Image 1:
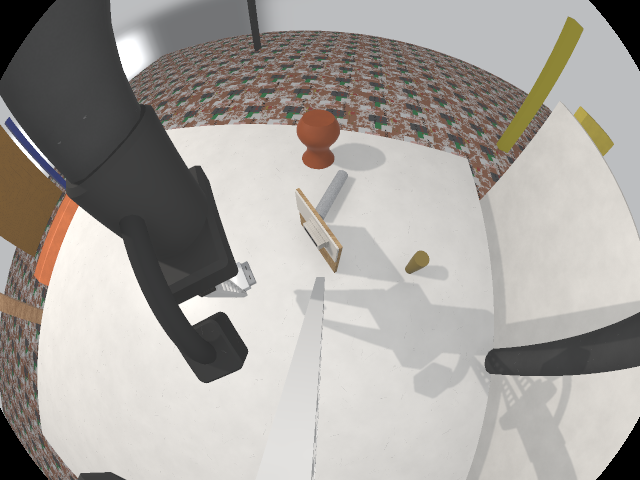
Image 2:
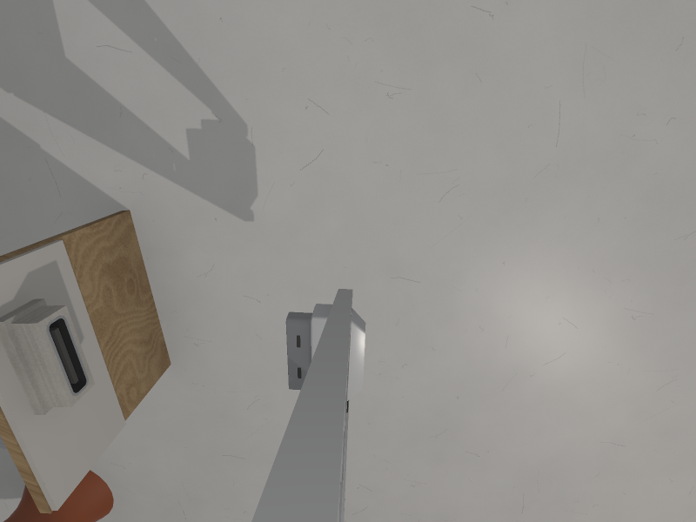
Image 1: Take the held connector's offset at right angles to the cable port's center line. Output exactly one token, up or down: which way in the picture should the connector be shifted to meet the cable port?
up
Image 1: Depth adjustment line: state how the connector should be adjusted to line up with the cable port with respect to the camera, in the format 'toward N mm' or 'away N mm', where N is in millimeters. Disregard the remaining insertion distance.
away 2.0 mm
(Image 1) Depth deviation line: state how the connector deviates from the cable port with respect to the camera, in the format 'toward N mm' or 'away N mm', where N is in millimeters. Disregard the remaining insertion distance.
toward 2.0 mm
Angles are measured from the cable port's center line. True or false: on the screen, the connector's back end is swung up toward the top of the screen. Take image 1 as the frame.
True
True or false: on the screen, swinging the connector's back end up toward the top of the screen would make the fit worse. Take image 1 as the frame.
True
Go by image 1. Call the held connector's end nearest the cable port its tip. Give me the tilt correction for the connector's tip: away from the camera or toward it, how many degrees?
Away from the camera, 2°
